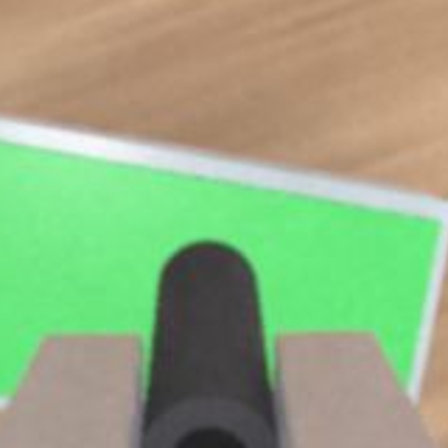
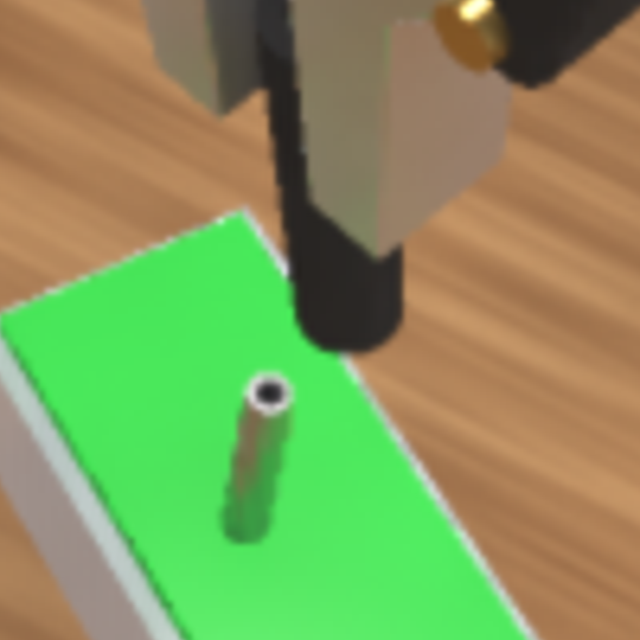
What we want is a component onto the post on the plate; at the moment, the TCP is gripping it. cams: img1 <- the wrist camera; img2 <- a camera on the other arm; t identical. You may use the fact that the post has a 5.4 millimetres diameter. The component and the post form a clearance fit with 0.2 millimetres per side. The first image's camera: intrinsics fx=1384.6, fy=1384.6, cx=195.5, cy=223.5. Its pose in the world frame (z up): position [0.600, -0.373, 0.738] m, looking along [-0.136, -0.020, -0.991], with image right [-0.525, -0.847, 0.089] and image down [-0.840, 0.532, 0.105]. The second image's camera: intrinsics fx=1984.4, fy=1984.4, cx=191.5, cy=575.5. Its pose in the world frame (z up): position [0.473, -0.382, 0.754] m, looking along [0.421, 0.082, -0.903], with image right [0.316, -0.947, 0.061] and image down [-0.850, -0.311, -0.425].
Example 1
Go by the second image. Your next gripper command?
Tilt the component's rear end 9.6° right and 3.6° to the far side, pivoting on its leading end. Shift the component 5.5 mm left and 8.8 mm to the near side. Then slide it straight on.
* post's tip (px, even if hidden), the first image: (216,381)
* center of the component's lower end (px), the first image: (207,287)
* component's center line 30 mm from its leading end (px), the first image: (209,399)
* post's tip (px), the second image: (270,392)
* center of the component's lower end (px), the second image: (349,309)
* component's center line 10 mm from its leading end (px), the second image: (344,250)
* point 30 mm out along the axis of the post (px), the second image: (307,197)
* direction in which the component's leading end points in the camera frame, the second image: [0.12, 0.40, 0.91]
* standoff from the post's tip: 2.8 mm
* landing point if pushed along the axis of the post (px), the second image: (345,326)
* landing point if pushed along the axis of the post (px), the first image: (205,283)
